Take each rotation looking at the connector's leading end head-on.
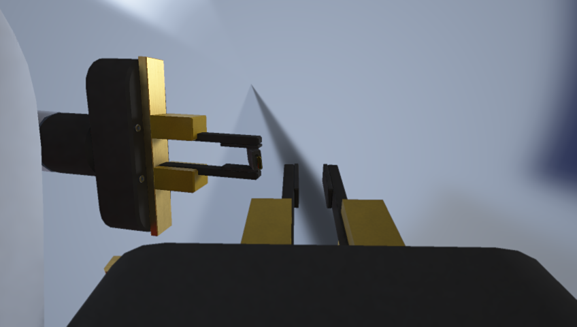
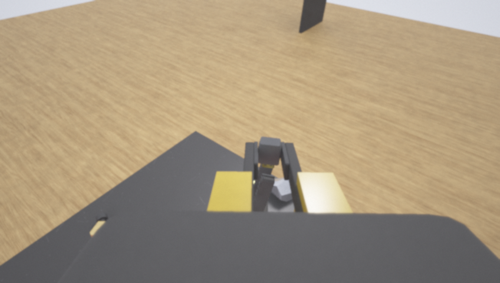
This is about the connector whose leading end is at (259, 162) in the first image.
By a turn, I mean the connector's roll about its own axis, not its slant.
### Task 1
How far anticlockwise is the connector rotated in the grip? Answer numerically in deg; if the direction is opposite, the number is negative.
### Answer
7

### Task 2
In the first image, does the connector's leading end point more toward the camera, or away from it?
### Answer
Toward
